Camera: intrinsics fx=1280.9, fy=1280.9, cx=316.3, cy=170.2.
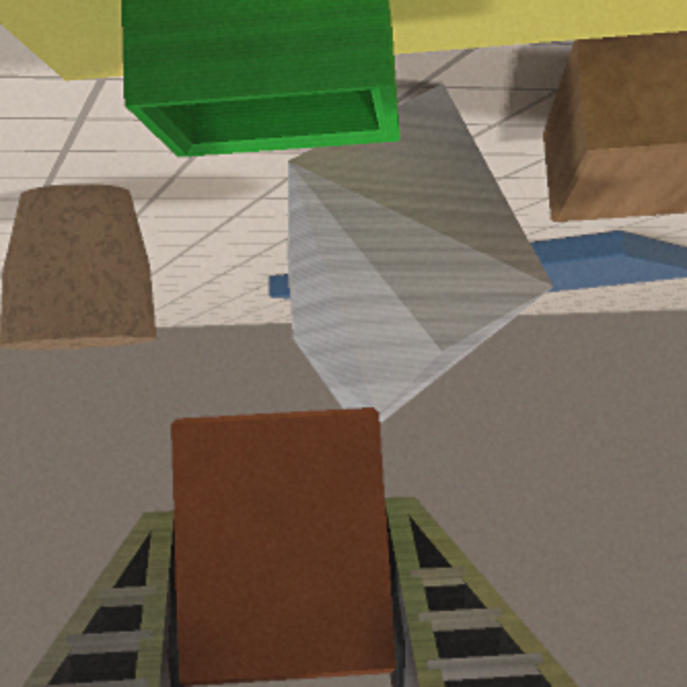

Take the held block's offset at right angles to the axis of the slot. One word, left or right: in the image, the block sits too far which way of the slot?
left

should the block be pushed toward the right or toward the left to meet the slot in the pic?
toward the right

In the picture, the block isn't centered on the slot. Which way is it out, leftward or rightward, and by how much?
Leftward, 1.4 mm

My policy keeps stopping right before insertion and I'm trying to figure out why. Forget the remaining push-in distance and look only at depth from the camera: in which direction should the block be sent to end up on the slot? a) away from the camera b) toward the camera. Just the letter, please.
a
